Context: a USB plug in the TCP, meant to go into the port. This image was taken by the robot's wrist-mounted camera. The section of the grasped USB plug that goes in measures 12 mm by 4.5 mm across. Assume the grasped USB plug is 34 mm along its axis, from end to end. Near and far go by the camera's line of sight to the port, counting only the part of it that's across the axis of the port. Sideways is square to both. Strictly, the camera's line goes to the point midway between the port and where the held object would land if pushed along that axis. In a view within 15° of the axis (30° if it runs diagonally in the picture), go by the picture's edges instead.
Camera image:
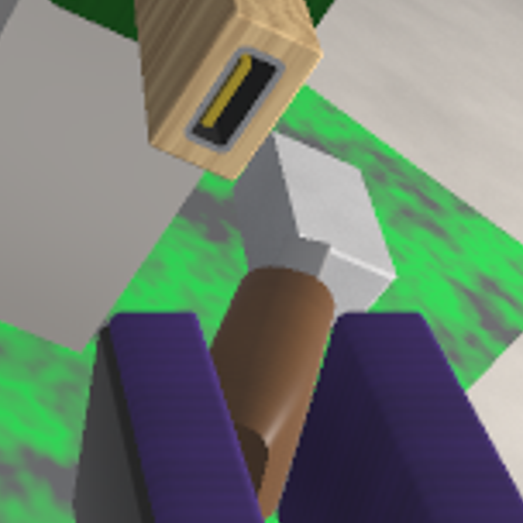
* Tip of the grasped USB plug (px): [296, 288]
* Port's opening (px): [233, 101]
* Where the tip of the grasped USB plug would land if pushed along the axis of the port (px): [253, 111]
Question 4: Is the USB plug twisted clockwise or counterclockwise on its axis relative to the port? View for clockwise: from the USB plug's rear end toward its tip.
Counterclockwise
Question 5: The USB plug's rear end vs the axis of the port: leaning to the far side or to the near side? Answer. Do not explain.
Near side
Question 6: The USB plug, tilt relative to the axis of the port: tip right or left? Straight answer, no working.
Right
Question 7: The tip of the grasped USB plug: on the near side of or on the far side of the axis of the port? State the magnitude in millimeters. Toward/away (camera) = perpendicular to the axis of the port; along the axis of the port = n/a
Far side, 2.2 mm
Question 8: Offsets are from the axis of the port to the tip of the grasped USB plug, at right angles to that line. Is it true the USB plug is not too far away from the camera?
No
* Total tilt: 19°
